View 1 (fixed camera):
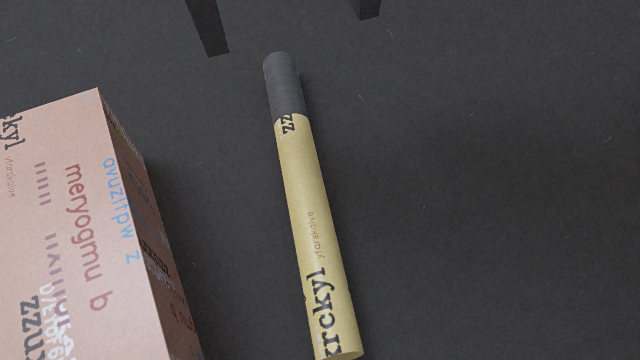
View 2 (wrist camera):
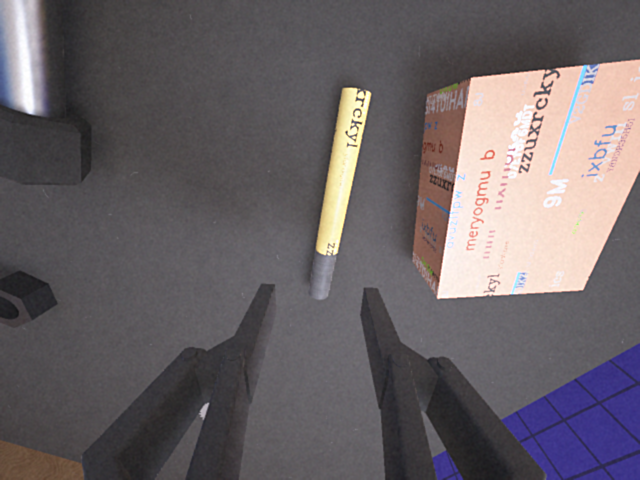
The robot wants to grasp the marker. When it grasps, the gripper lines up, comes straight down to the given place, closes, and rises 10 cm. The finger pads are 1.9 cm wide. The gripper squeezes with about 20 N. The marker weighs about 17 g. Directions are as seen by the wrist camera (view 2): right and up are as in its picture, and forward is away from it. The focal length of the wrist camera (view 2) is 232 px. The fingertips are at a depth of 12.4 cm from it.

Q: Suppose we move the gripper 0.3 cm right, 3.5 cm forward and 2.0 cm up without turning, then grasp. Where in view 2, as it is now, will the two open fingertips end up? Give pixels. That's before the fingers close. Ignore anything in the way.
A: (289, 256) and (357, 259)

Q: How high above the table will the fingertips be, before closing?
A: 2.1 cm

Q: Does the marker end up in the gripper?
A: No.
